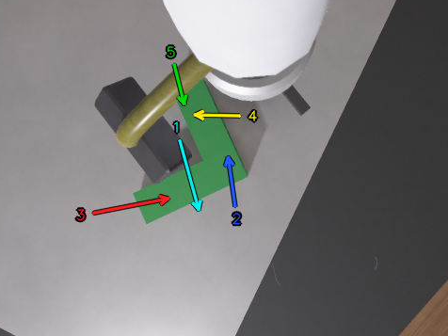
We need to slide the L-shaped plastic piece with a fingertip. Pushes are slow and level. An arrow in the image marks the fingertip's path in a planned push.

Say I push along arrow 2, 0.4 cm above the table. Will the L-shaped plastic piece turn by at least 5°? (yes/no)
yes
